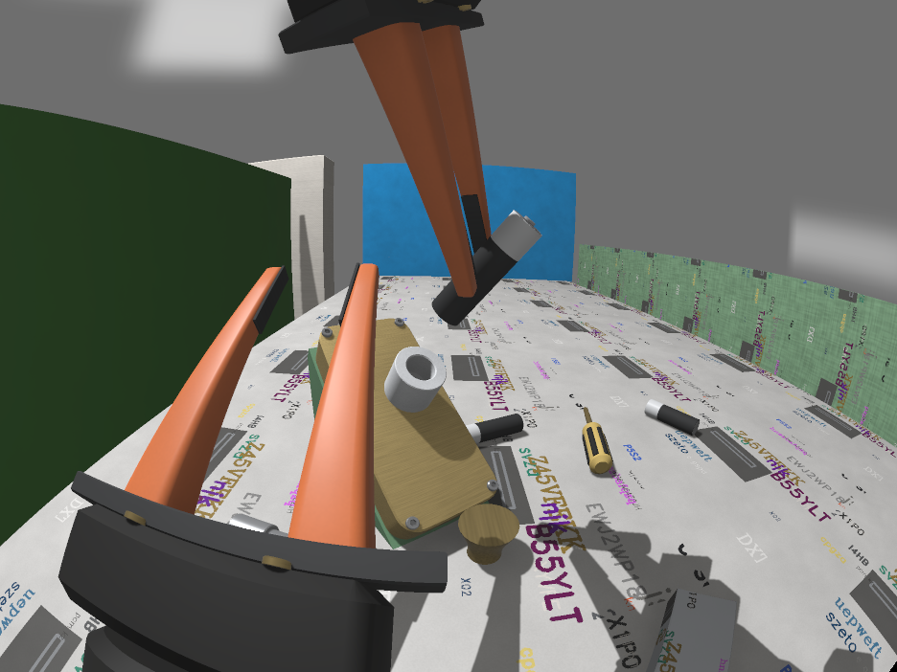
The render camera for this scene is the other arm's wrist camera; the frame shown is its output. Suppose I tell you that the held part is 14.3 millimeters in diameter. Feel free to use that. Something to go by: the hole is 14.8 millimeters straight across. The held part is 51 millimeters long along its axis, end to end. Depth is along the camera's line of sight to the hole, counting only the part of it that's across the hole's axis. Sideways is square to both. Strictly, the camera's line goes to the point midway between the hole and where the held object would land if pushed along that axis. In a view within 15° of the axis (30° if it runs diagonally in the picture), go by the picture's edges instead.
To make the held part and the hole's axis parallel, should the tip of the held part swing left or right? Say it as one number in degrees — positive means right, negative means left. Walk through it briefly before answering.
Tip at (444, 313)
50 mm back along its center line: (528, 222)
If it were straight, that would be at (498, 211)
The difference has a component of 32.7 px right
At about 2.83 px/mm, that's 32.7 / 2.83 = 11.6 mm
Its back end leans asin(11.6 / 50) = 13° that way, so its tip points left
Answer: 13
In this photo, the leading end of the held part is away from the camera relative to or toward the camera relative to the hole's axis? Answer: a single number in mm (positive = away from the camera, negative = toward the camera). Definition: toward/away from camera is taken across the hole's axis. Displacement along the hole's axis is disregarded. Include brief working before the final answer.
Tip at (444, 313), hole at (421, 367)
Gap along the axis ≈ 38.6 mm
Pushed straight in, it lands at (415, 368)
Its miss has a component of 3.9 px toward the camera
Scale that way ≈ 1.53 px/mm
Offset = 3.9 / 1.53 = 2.5 mm
Answer: -2.5
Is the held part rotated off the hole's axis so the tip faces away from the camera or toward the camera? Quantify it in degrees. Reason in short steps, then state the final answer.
If it were straight, the held part would be seen about 51° from end-on
It's seen about 68° from end-on
Its back end leans 68 - 51 = 17° away from the camera, so its tip points toward the camera
Answer: 17° toward
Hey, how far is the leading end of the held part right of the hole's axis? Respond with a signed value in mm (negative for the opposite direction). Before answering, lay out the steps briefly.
Tip at (444, 313), hole at (421, 367)
Gap along the axis ≈ 38.6 mm
Pushed straight in, it lands at (415, 368)
Its miss has a component of 4.5 px left
Scale that way ≈ 2.05 px/mm
Offset = 4.5 / 2.05 = 2.2 mm
Answer: -2.2
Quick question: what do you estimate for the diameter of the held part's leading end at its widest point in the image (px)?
35
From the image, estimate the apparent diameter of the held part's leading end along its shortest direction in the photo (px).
13
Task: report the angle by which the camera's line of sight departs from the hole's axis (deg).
42
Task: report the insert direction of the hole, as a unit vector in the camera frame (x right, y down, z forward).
[-0.34, 0.67, 0.66]
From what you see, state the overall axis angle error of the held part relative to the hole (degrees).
21
